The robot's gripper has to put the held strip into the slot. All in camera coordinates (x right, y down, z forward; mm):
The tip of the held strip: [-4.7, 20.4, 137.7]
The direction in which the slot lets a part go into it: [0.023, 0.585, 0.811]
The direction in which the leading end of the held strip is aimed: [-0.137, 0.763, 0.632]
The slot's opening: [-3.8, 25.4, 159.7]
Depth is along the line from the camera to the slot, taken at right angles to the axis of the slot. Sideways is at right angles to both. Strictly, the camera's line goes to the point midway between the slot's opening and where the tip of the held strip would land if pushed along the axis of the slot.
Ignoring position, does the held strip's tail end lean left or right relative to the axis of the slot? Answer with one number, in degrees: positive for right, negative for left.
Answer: 11
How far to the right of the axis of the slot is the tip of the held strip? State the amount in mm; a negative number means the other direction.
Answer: -1.3
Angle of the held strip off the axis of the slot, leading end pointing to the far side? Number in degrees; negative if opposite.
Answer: -14
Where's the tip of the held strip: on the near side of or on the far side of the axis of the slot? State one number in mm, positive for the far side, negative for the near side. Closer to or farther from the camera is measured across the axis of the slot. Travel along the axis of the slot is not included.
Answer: -8.7
